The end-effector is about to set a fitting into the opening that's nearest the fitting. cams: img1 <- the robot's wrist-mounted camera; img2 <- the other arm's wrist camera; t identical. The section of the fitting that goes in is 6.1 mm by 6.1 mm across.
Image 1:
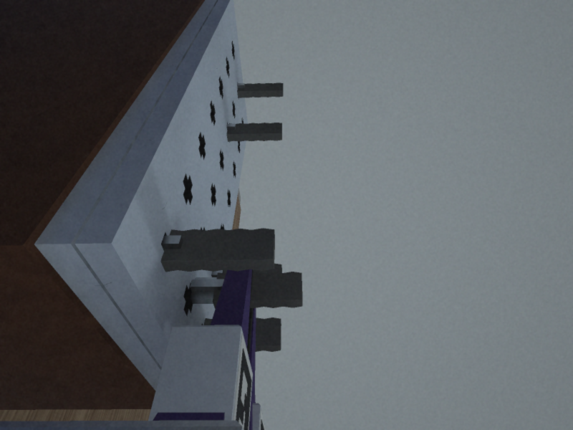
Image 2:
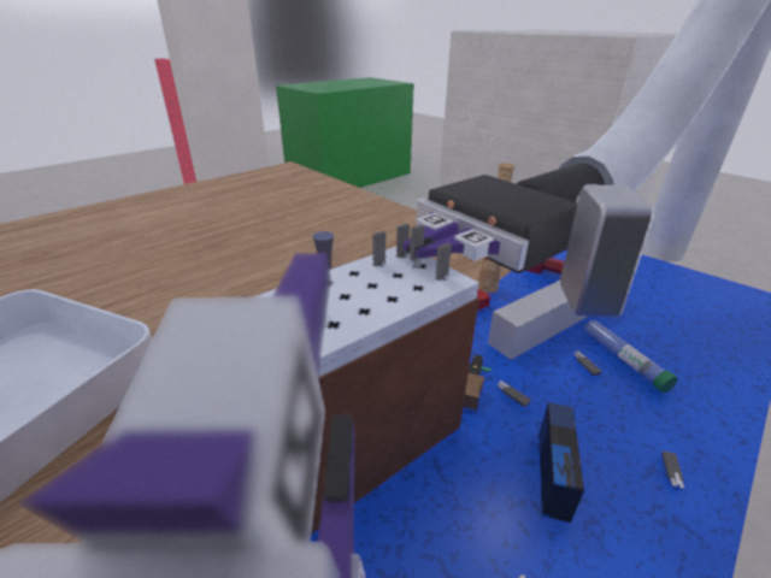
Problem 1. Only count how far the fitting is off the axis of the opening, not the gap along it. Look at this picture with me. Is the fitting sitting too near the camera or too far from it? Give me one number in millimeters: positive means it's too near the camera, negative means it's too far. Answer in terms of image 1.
-2.9 mm
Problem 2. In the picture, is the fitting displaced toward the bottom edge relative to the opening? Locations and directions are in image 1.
No
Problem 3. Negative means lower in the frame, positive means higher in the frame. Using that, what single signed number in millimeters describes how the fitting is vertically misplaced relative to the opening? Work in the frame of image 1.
+2.0 mm
